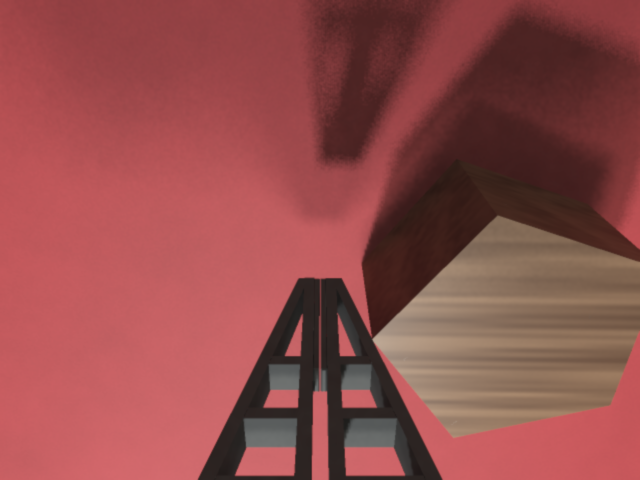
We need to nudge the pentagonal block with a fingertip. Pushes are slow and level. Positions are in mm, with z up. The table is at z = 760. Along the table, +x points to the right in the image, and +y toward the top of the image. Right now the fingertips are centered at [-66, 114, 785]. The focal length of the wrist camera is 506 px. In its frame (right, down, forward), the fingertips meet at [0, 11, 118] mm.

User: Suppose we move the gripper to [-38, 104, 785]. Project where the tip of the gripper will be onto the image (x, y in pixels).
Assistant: [435, 320]

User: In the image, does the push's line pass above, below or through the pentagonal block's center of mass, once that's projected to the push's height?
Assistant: Below it

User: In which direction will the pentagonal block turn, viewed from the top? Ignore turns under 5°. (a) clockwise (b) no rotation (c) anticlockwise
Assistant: c

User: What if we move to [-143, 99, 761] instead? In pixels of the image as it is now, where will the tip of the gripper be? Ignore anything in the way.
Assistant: [51, 284]
